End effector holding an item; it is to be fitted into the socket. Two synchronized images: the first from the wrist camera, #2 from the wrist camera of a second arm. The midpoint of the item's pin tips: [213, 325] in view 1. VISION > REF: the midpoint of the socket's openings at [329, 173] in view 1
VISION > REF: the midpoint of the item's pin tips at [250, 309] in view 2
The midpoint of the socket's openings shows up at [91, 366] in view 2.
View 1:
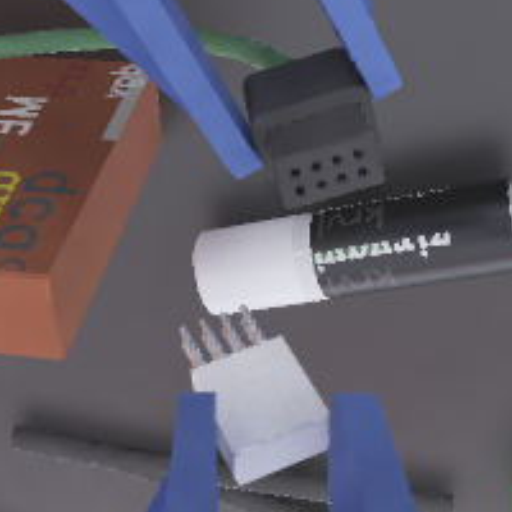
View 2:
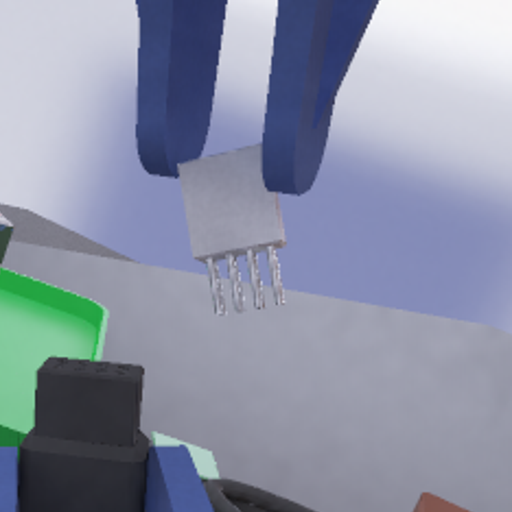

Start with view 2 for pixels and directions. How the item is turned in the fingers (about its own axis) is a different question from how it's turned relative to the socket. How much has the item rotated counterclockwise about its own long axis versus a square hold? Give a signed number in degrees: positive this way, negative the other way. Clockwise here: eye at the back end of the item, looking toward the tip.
7
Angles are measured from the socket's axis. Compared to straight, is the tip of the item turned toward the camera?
Yes
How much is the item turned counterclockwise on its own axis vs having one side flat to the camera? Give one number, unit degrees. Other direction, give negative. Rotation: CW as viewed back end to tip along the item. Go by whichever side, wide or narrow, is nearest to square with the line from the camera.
-8
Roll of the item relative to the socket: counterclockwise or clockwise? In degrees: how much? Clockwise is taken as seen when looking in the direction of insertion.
clockwise, 9°
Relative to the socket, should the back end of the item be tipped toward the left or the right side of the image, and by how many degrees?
Toward the right side, 14 degrees
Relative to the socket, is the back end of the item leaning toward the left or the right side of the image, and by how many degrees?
Toward the left side, 14 degrees
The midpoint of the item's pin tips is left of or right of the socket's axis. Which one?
right
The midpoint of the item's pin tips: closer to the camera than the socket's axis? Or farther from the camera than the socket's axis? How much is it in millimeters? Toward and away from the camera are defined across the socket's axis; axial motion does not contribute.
farther, 10.8 mm
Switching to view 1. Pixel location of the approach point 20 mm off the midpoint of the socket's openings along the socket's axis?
[360, 267]
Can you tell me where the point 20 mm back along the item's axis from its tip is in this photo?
[283, 450]
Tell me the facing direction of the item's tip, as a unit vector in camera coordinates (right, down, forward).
[-0.39, -0.62, 0.68]
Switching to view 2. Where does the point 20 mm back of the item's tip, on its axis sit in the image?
[224, 158]
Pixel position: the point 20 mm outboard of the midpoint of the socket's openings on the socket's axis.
[102, 200]
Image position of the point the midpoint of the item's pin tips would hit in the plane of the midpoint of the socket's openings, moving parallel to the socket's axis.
[244, 360]
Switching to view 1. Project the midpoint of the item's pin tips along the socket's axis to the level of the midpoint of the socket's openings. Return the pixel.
[210, 293]
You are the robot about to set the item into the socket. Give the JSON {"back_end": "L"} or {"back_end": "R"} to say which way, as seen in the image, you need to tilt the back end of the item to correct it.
{"back_end": "L"}
